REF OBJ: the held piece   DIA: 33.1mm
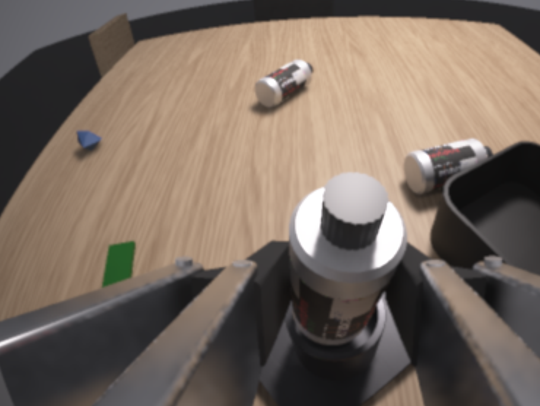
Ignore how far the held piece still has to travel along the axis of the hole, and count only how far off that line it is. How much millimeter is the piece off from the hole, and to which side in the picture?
1.9 mm to the left
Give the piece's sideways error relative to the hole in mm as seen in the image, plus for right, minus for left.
-1.9 mm
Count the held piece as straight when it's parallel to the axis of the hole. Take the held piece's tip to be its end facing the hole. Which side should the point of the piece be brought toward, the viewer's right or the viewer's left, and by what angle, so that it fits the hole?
The viewer's right, 6°
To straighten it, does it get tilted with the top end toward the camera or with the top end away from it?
Top away
